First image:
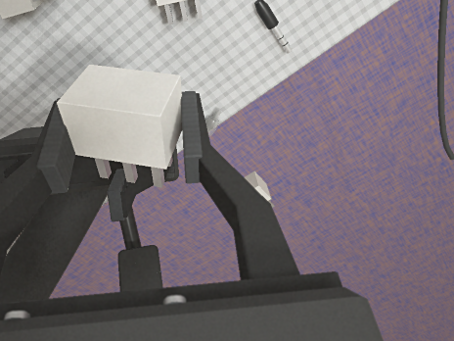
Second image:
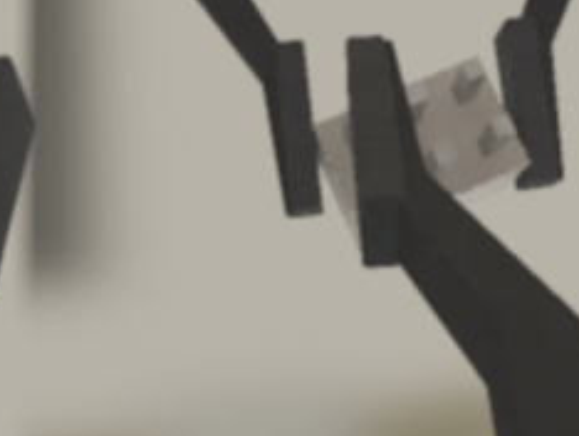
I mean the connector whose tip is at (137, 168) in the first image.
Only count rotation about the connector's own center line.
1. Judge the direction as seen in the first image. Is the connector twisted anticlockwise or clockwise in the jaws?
clockwise
